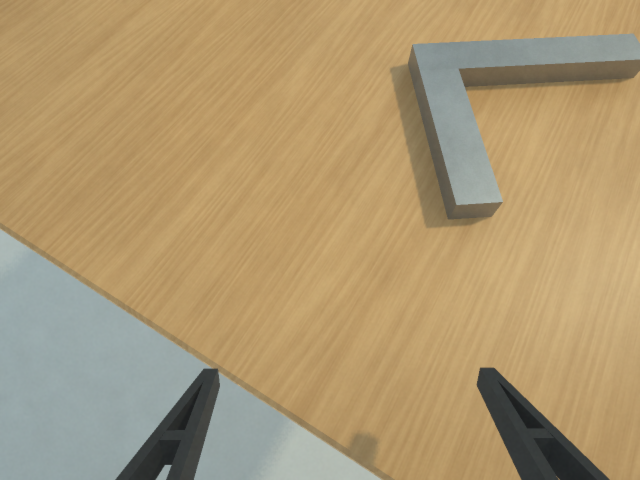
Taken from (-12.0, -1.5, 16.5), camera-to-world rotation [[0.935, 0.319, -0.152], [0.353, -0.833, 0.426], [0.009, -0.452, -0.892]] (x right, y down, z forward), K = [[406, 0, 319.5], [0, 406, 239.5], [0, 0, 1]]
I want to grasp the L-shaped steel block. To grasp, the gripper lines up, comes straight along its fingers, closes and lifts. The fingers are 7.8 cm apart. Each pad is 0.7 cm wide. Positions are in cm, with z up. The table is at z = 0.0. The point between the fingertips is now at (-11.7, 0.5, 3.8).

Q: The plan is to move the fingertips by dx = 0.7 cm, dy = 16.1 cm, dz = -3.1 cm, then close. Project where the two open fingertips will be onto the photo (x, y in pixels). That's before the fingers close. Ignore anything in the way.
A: (380, 95) and (526, 95)

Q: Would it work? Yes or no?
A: Yes

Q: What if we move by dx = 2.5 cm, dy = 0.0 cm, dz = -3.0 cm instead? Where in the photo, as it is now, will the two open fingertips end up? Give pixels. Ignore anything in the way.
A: (299, 415) and (517, 414)

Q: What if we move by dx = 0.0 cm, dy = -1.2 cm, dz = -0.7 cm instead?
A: (206, 419) and (462, 417)

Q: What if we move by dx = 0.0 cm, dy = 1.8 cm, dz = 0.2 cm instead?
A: (244, 319) and (491, 319)

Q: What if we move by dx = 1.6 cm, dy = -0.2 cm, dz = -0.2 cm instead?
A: (266, 406) and (528, 405)
